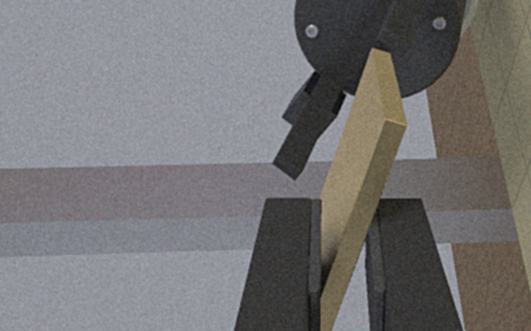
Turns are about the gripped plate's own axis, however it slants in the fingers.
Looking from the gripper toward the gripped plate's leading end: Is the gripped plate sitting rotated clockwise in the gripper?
Yes

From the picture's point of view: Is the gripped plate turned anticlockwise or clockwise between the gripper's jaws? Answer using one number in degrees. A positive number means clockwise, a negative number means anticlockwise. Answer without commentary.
17
